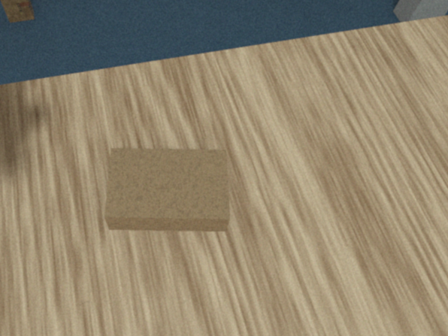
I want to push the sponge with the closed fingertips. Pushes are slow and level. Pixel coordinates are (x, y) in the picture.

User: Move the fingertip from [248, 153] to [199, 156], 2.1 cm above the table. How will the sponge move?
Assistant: It slides, and turns counterclockwise by about 15° (seen from above).
